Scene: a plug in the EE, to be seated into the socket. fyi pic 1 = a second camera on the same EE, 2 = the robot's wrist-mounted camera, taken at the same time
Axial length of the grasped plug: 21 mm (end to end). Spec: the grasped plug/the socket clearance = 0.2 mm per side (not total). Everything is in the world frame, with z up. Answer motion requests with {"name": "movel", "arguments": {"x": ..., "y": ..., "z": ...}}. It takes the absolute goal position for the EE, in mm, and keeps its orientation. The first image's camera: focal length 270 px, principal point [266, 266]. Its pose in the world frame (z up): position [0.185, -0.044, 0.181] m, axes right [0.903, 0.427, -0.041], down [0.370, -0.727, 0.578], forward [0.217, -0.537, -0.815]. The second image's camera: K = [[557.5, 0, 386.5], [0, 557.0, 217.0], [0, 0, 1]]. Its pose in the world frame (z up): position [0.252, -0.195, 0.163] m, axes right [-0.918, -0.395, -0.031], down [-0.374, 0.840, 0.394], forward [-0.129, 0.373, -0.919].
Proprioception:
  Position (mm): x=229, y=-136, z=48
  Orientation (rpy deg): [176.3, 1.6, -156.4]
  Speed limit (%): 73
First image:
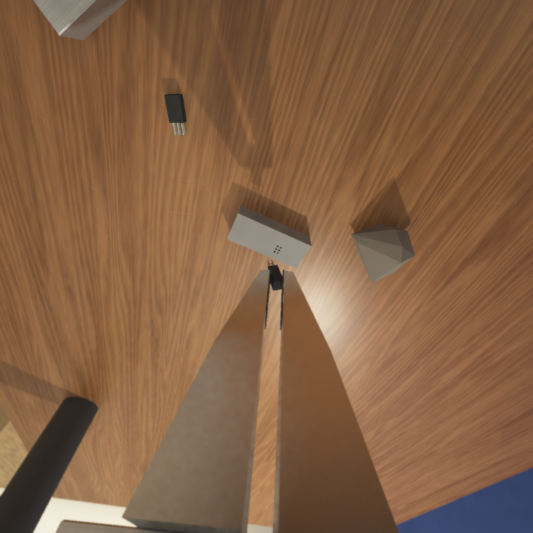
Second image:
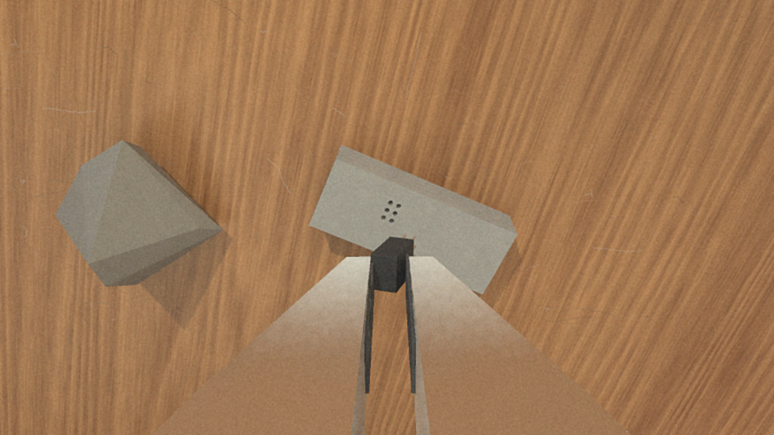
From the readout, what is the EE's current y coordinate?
-136

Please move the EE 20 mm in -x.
{"name": "movel", "arguments": {"x": 209, "y": -136, "z": 48}}

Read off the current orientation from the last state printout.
[176.3, 1.6, -156.4]

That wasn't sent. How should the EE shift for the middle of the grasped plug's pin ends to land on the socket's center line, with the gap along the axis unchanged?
{"name": "movel", "arguments": {"x": 234, "y": -135, "z": 48}}
